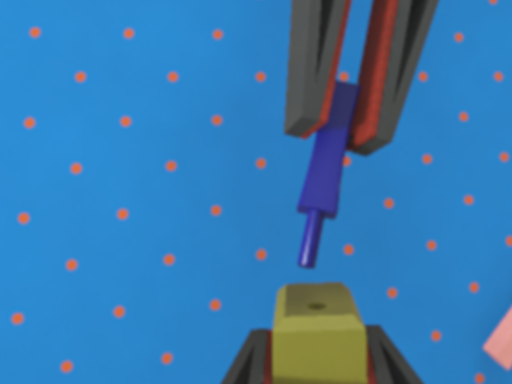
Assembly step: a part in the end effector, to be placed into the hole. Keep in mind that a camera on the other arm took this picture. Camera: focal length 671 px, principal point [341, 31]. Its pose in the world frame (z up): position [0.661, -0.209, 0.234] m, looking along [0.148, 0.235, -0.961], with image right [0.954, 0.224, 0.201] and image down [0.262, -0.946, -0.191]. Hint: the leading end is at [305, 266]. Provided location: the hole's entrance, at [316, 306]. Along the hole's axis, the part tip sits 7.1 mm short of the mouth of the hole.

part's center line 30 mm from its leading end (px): [339, 95]
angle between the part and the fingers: 0.0°
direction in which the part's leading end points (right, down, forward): [-0.18, 0.88, -0.43]
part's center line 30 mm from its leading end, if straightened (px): [304, 81]
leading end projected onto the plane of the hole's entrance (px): [306, 313]
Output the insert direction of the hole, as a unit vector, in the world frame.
[0.25, -0.97, -0.02]
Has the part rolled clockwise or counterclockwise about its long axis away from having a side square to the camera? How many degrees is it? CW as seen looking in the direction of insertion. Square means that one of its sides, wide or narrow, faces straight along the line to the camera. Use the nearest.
Hard to tell from this view: probably between 20.0° clockwise and 11.0° counterclockwise. A closer look or another angle would help.
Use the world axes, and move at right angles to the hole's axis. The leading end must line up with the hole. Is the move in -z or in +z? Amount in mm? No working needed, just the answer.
-z, 4.4 mm
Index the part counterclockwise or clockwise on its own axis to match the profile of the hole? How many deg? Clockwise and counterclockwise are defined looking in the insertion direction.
Can't tell exactly from this view: somewhere between 25.0° clockwise and 6.0° counterclockwise. I'd look again from closer, or from another side.
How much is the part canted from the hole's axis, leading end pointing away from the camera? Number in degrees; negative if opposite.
-15.7
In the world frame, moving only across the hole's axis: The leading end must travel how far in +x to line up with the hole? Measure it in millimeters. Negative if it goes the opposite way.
2.4
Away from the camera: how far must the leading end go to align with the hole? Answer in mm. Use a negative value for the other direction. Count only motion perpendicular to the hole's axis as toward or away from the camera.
4.8
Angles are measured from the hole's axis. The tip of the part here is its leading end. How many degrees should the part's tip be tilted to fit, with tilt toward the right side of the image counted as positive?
12.1°
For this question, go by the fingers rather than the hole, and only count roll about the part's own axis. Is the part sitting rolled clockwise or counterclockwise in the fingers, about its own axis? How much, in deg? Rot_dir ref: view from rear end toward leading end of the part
Hard to tell from this view: probably between 34.0° clockwise and 4.0° clockwise. I'd look again from closer, or from another side.
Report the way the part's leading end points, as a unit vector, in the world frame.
[-0.01, -0.98, 0.21]
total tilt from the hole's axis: 19.8°
